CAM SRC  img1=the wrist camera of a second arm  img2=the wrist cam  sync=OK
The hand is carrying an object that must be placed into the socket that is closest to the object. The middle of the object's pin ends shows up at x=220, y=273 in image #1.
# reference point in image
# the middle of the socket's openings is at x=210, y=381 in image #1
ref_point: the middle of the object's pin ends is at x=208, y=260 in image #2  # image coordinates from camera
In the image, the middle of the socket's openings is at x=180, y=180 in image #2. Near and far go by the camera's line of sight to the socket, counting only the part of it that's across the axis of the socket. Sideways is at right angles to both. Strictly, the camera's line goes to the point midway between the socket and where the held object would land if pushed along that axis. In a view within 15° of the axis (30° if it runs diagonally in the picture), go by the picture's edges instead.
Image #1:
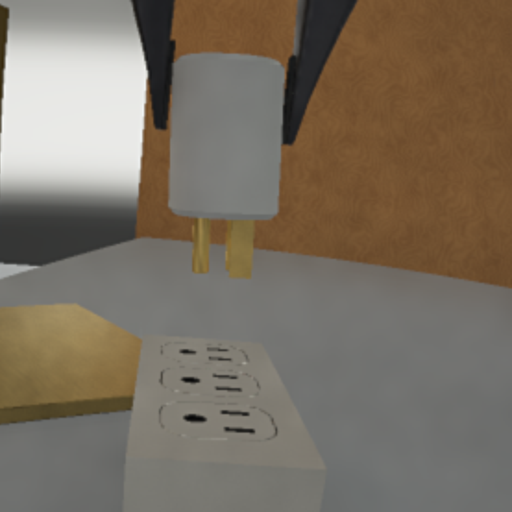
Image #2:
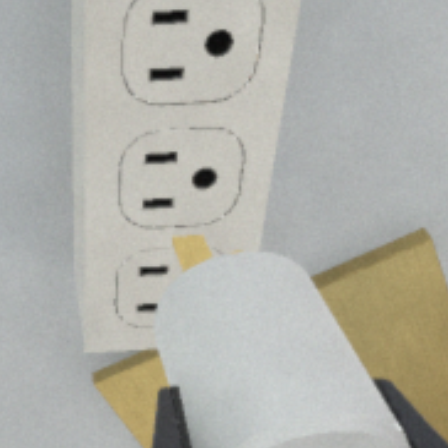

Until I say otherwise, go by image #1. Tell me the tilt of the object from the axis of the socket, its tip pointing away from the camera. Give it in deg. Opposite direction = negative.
2
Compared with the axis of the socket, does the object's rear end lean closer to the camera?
Yes
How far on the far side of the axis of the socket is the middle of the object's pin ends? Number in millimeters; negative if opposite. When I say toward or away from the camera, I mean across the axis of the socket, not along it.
0
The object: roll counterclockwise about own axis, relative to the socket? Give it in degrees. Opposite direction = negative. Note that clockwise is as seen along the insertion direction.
0
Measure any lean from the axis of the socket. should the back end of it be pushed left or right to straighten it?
right
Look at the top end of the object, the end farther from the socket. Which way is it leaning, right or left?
Left
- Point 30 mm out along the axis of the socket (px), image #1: x=219, y=283
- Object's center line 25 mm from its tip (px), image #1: x=224, y=188
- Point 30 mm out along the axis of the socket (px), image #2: x=205, y=251
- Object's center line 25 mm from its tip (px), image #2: x=242, y=335
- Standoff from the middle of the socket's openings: 33 mm
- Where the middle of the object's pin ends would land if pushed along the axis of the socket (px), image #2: x=180, y=180
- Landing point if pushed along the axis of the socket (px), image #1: x=210, y=381
